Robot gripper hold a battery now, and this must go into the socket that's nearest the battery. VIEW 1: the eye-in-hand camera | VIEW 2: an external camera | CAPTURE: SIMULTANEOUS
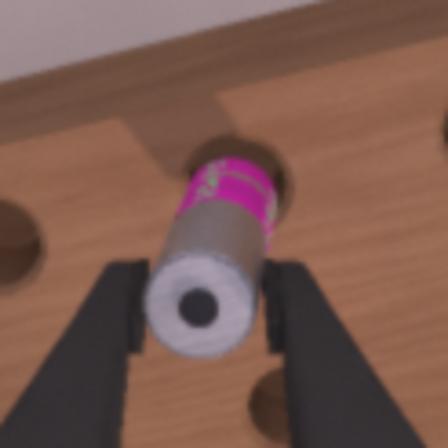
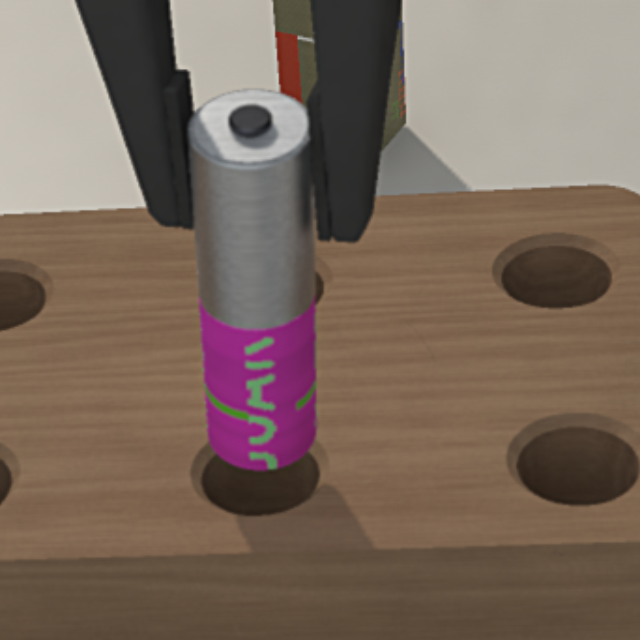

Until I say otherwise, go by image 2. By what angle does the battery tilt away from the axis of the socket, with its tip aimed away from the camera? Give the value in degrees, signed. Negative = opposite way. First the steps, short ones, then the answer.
If it were straight, the battery would be seen about 50° from end-on
It's seen about 44° from end-on
Its rear end leans 50 - 44 = 6° towards the camera, so its tip points away from the camera
=> 6
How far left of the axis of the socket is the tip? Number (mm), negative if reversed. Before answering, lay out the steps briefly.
Tip at (261, 431), socket at (259, 468)
Gap along the axis ≈ 6.6 mm
Pushed straight in, it lands at (265, 469)
Its miss has a component of 5.9 px right
Scale that way ≈ 7.54 px/mm
Offset = 5.9 / 7.54 = 0.8 mm
=> -0.8
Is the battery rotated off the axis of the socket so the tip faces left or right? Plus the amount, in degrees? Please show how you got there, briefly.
Tip at (261, 431)
50 mm back along its center line: (250, 125)
If it were straight, that would be at (229, 97)
The difference has a component of 18.2 px right
At about 8.79 px/mm, that's 18.2 / 8.79 = 2.1 mm
Its rear end leans asin(2.1 / 50) = 2° that way, so its tip points left
=> Left, 2 degrees
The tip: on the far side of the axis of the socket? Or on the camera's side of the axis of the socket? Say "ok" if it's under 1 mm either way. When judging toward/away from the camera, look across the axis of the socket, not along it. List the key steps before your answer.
Image 2: tip at (261, 431), socket at (259, 468)
Image 1: tip at (231, 202), socket at (236, 188)
Let g be the gap along the axis, d the offset away from image 2's camera, and s the offset to the right in image 2
s ≈ 0.8 mm
In image 2 it looks 4.8 mm out along the axis: 0.76 g + 0.65 d = 4.8
In image 1 it looks 2.2 mm out along the axis: 0.34 g + 0.89 d + 0.31 s = 2.2
Solving: g = 6.6 mm, d = -0.3 mm
=> ok
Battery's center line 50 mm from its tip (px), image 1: (199, 306)
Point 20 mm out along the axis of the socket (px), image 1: (236, 234)
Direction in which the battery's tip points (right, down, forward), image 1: [0.13, -0.31, 0.94]
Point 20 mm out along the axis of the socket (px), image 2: (247, 349)
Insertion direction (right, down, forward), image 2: [0.11, 0.74, 0.66]
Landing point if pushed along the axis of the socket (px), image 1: (231, 188)
